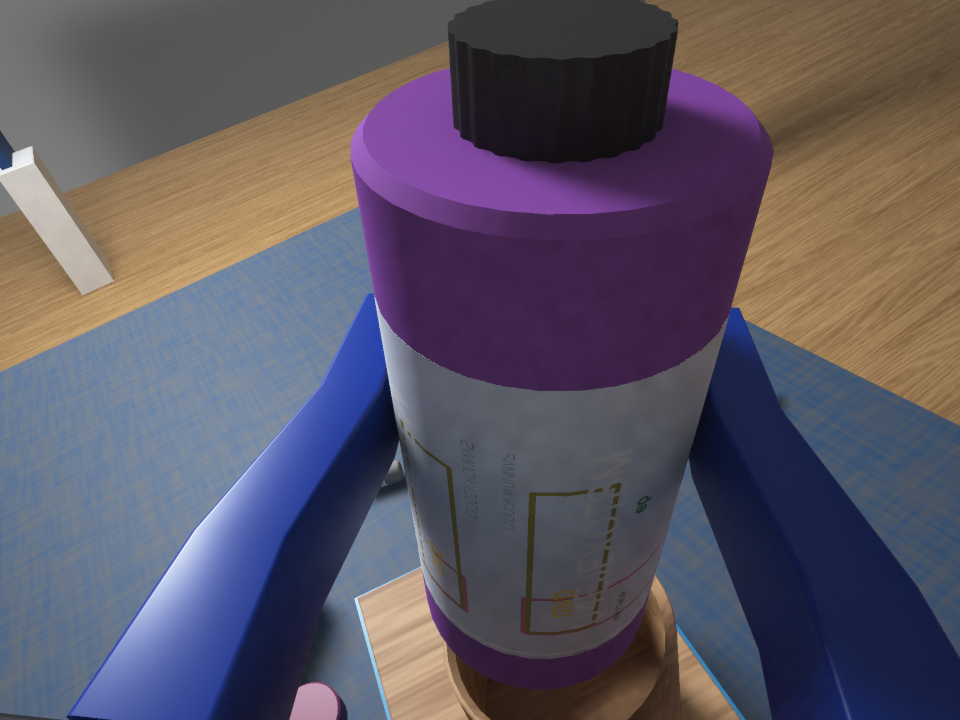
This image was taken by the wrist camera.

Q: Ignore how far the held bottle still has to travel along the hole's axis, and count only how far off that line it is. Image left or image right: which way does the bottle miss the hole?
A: Image left

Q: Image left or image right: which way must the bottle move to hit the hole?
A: Image right

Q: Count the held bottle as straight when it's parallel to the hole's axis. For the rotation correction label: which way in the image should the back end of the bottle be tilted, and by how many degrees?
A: Left, 10°

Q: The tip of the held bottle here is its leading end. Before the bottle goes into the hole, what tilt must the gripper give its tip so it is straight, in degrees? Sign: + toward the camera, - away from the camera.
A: +5°

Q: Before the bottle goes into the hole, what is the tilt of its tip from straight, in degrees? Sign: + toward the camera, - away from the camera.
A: -5°

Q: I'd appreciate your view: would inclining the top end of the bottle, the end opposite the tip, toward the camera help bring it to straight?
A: No

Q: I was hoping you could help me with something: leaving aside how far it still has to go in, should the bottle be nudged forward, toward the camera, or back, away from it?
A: back
